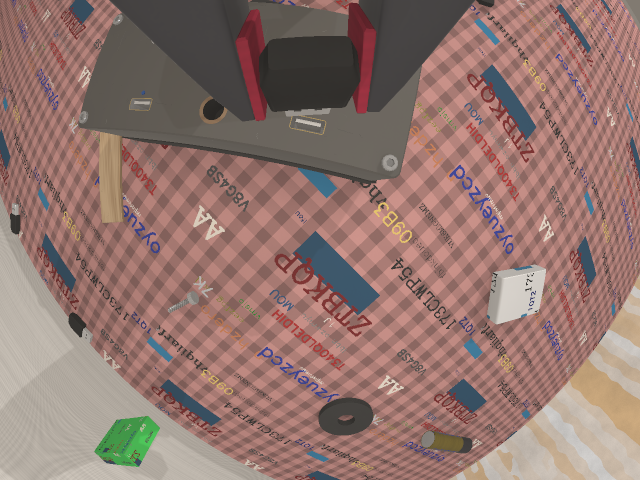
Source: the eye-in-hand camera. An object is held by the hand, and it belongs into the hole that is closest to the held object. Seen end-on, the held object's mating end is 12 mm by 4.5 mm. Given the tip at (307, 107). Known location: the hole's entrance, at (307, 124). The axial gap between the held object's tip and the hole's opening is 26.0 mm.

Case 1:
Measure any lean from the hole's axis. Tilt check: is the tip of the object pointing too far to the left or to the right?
left

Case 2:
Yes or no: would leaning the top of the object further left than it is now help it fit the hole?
yes
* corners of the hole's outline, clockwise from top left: (292, 114), (325, 121), (322, 134), (289, 127)
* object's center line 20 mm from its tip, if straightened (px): (304, 81)
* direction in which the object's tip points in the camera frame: [-0.09, -0.20, 0.98]
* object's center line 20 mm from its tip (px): (308, 81)
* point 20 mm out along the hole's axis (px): (305, 109)

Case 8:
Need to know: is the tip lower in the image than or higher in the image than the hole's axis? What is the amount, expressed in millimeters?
1 mm lower

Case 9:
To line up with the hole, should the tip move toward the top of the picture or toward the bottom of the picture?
up
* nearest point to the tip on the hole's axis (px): (305, 103)

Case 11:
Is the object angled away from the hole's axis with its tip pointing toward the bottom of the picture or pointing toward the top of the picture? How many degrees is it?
1° up
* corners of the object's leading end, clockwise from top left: (285, 102), (328, 99), (329, 114), (286, 116)

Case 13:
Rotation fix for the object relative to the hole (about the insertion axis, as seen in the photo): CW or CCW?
CW

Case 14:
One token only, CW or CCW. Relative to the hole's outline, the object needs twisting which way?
CW
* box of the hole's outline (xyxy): [289, 114, 325, 134]
